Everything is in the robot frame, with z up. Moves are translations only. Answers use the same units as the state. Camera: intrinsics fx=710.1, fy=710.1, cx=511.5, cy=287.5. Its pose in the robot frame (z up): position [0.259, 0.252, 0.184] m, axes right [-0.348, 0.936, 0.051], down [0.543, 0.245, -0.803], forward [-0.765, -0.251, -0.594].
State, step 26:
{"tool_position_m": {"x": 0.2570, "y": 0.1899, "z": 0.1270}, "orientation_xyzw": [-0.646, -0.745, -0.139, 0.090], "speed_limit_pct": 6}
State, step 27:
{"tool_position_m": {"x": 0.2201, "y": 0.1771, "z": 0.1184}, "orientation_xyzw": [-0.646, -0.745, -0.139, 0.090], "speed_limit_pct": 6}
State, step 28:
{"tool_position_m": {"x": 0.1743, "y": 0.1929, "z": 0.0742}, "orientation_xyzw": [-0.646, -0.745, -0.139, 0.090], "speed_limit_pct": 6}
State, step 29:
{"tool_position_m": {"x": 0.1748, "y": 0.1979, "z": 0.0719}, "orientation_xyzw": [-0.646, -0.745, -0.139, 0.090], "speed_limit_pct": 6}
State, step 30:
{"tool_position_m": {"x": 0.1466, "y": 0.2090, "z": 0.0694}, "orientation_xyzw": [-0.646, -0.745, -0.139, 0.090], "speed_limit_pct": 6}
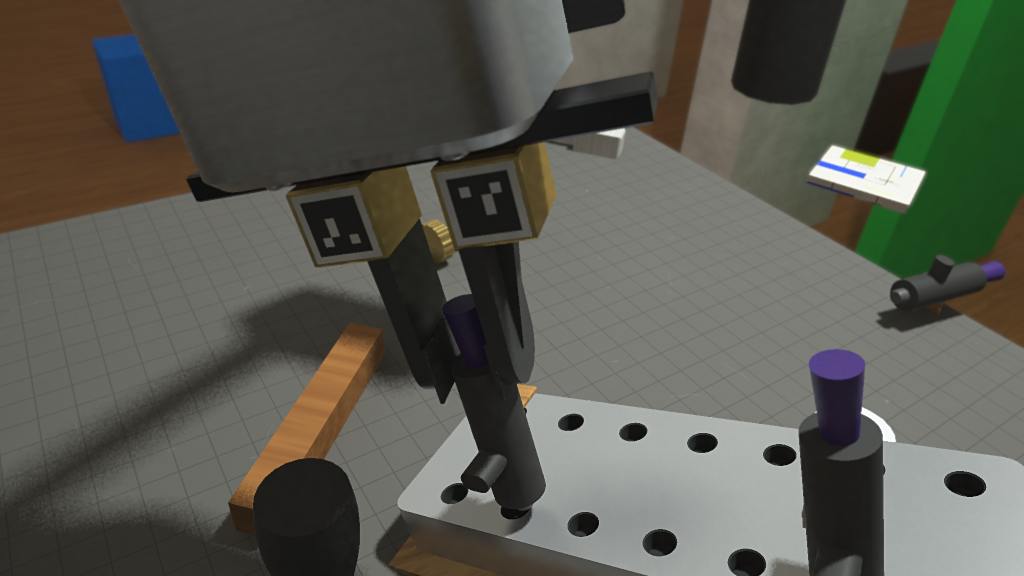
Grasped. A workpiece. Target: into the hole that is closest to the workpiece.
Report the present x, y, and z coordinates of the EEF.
{"x": 0.1466, "y": 0.2090, "z": 0.0694}

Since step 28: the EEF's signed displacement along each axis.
{"x": -0.0277, "y": 0.0161, "z": -0.0048}

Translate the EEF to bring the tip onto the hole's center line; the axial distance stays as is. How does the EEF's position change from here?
{"x": 0.0001, "y": -0.0029, "z": -0.0010}
